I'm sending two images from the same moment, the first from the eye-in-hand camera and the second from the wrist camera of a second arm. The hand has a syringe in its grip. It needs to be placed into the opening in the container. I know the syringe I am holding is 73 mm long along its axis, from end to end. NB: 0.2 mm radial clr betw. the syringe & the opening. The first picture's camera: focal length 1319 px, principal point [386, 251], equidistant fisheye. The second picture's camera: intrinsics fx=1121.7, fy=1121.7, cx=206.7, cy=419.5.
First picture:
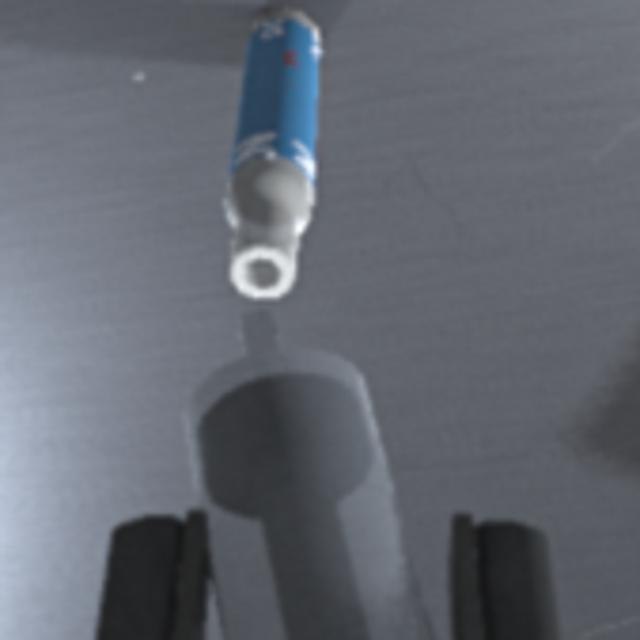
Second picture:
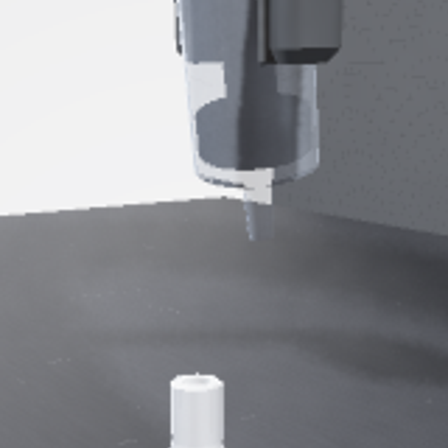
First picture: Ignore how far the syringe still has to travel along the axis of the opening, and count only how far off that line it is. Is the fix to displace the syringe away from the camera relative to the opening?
Yes

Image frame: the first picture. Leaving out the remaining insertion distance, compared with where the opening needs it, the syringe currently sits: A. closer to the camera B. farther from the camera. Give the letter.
A

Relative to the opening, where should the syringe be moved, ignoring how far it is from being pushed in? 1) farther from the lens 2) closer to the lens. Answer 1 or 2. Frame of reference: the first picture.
1

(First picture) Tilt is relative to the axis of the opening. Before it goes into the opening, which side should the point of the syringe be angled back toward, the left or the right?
It should be angled back toward the right.

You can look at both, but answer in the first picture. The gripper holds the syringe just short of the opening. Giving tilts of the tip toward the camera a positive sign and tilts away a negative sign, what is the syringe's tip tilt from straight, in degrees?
+9°
